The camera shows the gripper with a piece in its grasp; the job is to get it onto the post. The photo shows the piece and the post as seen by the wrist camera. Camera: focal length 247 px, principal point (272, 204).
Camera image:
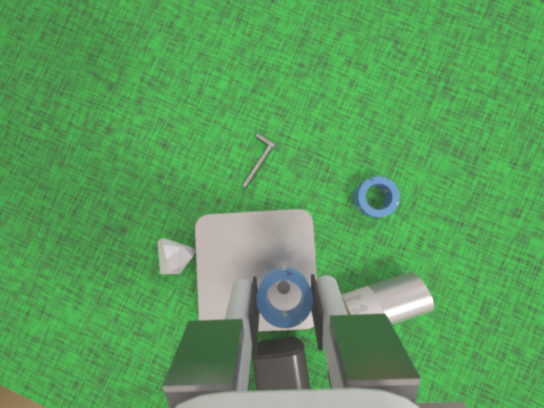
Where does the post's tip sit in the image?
(283, 287)
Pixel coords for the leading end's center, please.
(284, 292)
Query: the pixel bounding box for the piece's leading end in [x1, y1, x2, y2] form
[258, 266, 310, 319]
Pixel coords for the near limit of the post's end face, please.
(283, 280)
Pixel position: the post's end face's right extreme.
(290, 287)
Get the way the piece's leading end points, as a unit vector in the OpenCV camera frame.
[0.05, 0.08, 1.00]
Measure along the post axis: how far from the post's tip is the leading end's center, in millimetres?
4.4 mm
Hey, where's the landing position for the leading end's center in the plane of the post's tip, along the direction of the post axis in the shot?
(284, 290)
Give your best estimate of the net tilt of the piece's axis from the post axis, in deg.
2
